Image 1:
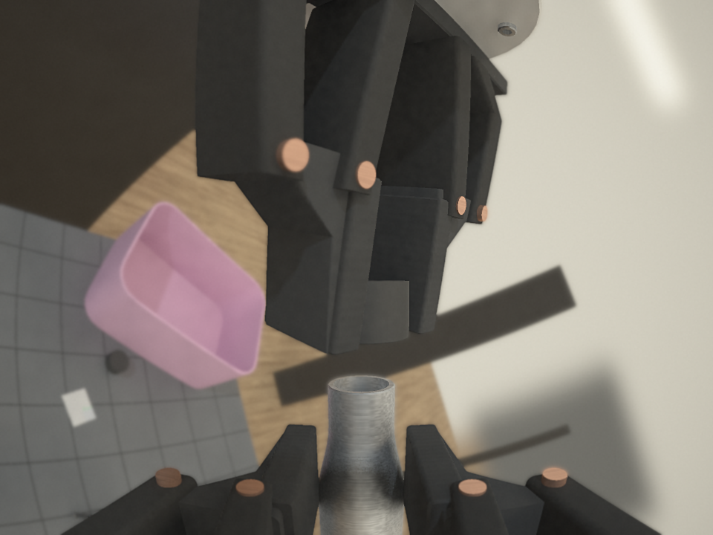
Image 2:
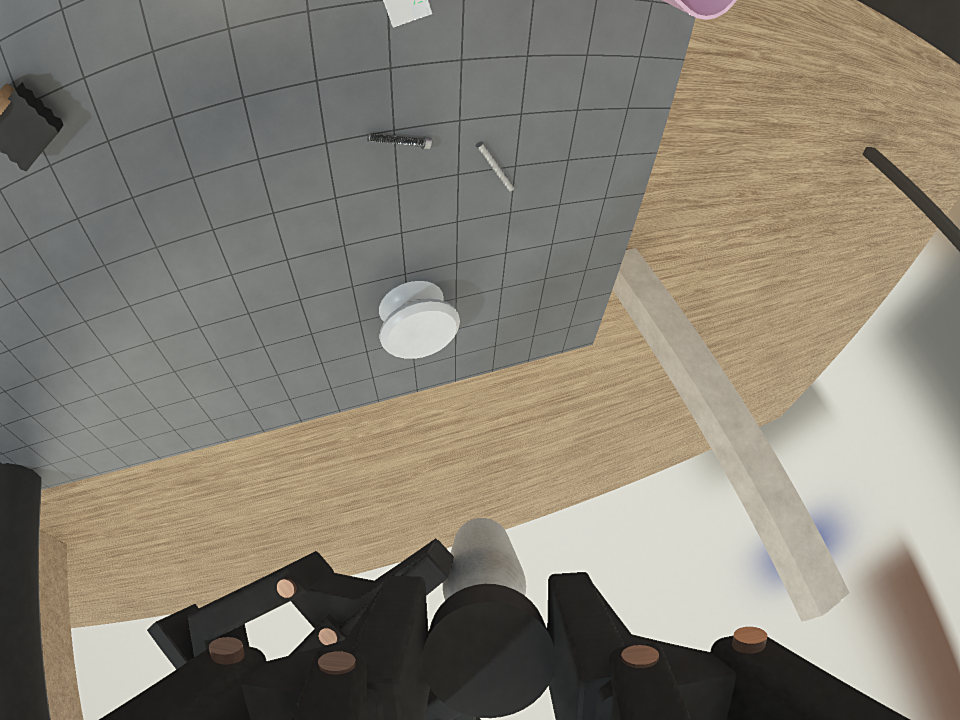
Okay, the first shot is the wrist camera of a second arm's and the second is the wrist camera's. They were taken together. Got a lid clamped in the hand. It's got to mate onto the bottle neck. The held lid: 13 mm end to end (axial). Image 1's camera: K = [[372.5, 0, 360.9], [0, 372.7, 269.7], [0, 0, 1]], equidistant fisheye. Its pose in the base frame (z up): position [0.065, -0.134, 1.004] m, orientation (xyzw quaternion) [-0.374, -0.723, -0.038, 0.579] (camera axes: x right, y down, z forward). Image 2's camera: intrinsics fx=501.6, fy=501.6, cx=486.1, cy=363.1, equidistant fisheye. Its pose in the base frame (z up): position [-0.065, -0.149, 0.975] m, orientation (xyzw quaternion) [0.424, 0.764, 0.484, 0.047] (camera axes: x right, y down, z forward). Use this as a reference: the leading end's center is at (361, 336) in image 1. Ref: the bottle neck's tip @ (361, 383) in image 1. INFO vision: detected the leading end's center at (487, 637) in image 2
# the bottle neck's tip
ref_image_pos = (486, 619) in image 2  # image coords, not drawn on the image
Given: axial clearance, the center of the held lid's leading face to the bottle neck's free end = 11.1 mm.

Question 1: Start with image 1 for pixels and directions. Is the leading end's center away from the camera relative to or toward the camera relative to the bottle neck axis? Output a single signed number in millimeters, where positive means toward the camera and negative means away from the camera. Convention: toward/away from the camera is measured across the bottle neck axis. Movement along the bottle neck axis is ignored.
0.0
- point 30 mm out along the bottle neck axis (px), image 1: (361, 254)
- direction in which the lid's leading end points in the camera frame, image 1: [0.00, 1.00, -0.02]
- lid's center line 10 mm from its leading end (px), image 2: (488, 656)
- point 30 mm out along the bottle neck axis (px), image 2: (490, 677)
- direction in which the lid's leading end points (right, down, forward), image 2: [-0.02, 0.20, 0.98]
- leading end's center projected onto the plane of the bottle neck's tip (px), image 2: (486, 619)
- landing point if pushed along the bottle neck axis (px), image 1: (361, 383)
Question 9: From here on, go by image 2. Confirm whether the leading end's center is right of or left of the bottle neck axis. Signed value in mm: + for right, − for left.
0.0
